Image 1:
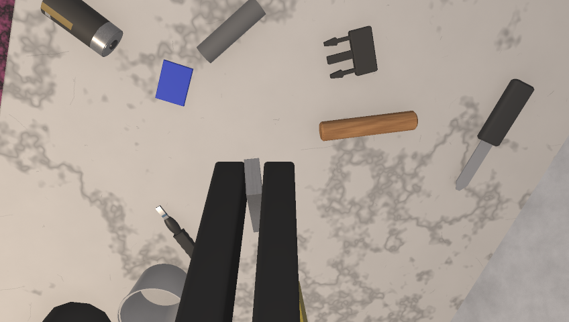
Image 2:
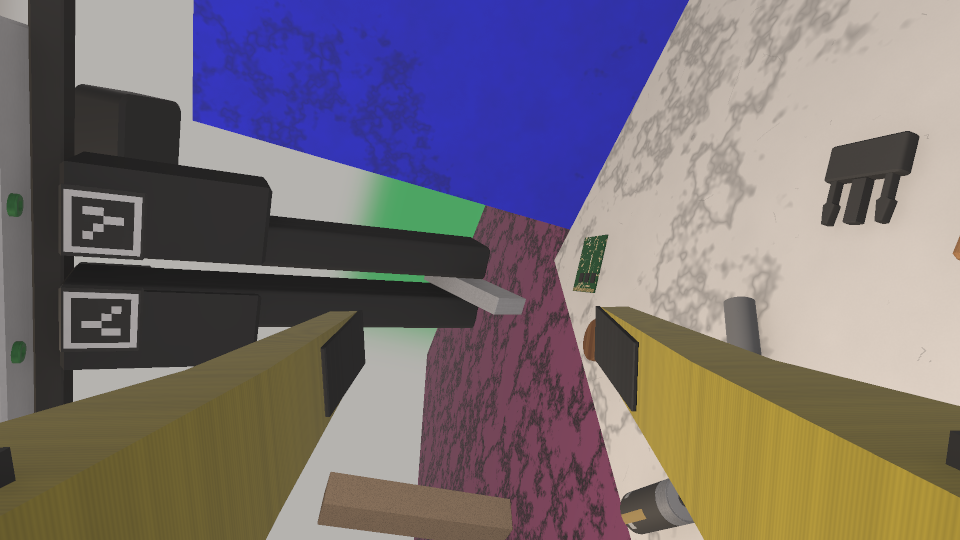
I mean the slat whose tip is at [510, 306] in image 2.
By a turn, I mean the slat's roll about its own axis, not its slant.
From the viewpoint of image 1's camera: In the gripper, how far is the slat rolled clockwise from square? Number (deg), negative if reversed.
-7

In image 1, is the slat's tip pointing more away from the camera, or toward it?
Away

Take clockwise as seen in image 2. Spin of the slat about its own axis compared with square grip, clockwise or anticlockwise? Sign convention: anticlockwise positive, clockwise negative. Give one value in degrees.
-7
